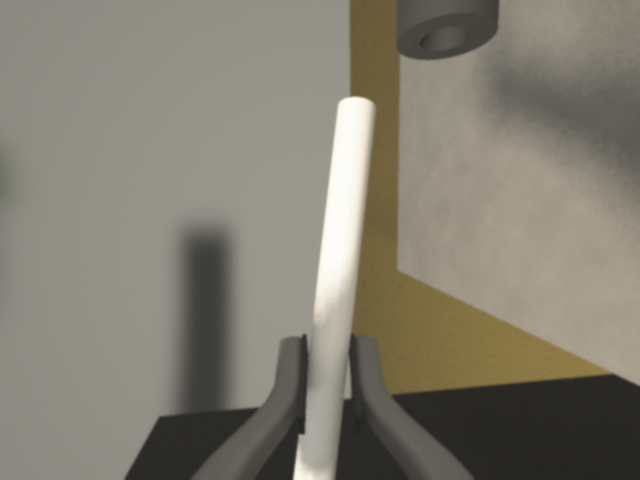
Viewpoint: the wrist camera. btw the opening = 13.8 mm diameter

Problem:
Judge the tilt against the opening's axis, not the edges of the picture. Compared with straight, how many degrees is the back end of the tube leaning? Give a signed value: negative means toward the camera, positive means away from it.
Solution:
-12.9°

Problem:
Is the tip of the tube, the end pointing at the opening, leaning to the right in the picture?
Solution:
Yes

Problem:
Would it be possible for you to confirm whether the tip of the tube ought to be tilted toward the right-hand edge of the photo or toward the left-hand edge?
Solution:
It ought to be tilted toward the left-hand edge.

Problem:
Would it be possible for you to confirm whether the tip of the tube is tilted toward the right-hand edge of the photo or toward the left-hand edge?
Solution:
It is tilted toward the right-hand edge.

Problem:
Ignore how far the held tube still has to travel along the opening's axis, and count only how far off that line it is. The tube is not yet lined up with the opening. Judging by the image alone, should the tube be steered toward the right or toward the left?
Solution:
Toward the right

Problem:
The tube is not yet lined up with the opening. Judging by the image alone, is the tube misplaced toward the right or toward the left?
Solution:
Toward the left

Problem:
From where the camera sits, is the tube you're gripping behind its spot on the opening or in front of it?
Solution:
Behind
